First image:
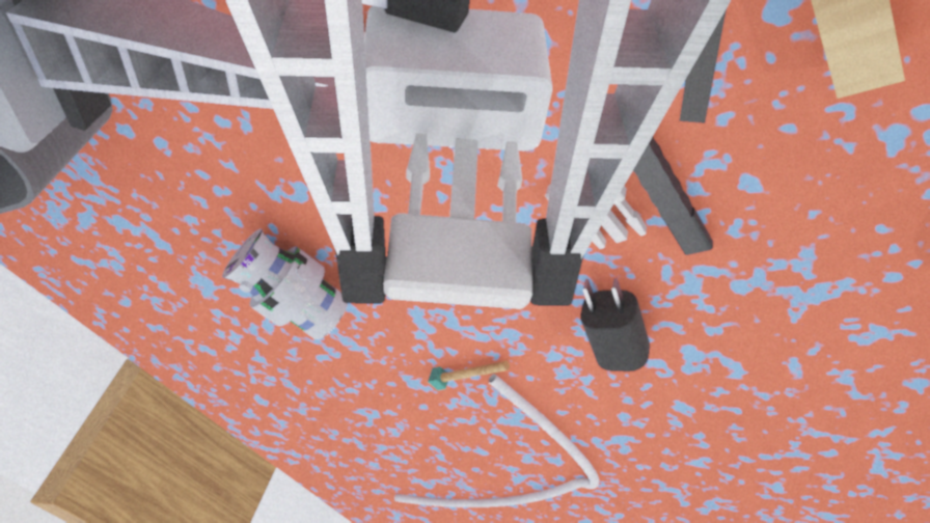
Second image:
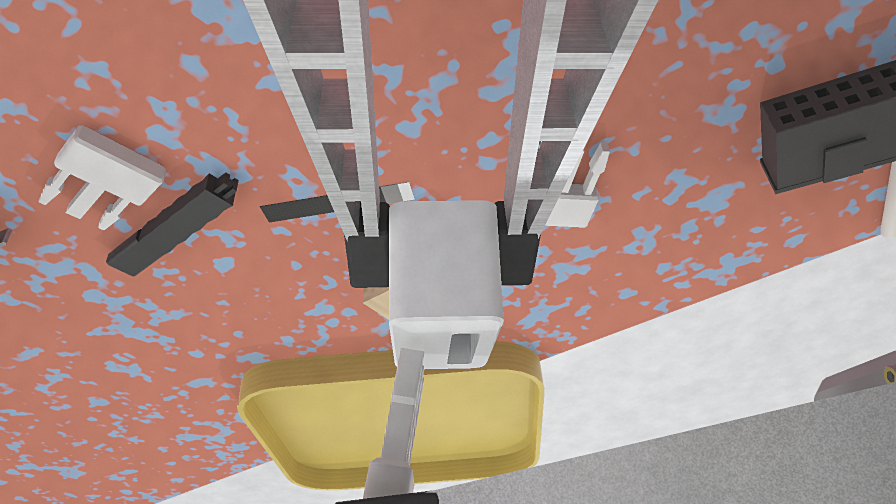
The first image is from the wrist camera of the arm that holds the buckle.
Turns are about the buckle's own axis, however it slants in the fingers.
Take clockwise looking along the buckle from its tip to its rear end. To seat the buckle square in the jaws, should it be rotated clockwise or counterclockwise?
clockwise
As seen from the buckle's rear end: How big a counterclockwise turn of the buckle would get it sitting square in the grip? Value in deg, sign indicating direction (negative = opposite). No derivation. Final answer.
2
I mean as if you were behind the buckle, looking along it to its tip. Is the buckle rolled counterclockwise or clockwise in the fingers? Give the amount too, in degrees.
clockwise, 2 degrees
